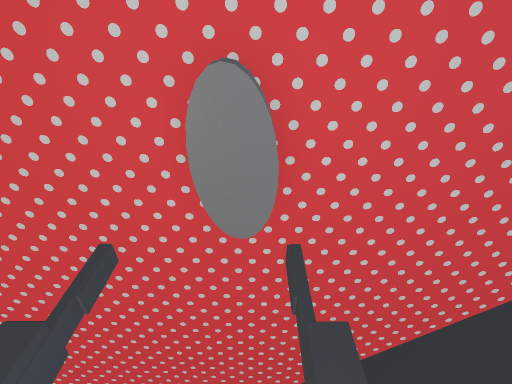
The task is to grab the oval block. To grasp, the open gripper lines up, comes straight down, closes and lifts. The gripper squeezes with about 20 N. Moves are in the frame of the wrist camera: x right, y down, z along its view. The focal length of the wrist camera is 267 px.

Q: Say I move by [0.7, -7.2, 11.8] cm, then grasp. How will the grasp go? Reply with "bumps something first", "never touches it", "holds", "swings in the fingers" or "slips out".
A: holds

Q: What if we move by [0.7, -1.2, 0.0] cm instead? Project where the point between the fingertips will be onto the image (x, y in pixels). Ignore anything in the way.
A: [214, 231]

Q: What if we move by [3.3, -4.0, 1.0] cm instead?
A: [258, 182]

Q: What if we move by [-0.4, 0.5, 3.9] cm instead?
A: [206, 247]

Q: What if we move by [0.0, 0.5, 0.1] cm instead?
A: [201, 261]

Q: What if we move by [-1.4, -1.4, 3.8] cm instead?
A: [192, 220]

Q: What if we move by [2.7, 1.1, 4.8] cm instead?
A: [251, 252]

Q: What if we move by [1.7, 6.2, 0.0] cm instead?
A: [231, 362]

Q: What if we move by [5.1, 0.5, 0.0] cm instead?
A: [291, 260]
